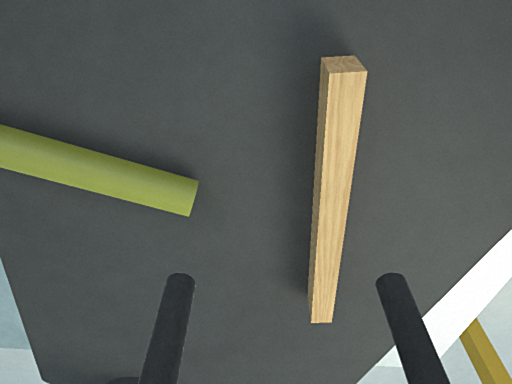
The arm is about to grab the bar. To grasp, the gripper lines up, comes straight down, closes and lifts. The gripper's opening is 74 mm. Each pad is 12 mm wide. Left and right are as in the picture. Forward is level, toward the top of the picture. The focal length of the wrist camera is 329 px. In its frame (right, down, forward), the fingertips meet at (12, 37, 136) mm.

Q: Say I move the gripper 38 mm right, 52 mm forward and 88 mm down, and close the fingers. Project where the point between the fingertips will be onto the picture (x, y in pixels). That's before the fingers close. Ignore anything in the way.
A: (352, 81)

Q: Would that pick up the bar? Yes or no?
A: Yes

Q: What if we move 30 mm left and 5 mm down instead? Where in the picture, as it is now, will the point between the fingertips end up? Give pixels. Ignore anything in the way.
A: (212, 271)

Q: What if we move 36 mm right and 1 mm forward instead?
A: (373, 279)
